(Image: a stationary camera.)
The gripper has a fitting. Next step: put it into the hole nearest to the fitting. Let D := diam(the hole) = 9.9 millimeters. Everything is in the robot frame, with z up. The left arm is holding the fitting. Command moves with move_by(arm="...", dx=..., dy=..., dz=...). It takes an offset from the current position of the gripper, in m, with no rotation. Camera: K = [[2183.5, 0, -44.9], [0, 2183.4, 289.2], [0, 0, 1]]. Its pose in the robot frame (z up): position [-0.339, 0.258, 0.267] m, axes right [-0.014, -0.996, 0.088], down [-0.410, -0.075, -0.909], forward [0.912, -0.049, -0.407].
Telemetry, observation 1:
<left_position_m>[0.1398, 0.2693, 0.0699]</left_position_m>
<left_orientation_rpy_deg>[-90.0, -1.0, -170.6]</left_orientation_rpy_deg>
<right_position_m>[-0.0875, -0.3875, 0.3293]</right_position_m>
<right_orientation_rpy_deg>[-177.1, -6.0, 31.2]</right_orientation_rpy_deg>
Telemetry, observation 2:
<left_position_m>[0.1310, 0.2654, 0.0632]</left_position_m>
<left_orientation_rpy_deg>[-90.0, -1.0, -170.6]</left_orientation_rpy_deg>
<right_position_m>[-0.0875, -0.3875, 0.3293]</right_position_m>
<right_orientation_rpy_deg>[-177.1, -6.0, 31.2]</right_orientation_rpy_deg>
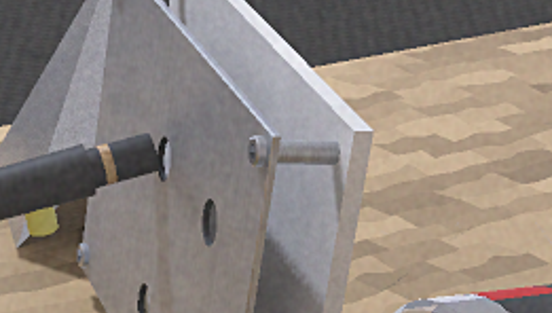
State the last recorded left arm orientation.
[-90.0, -1.0, -170.6]
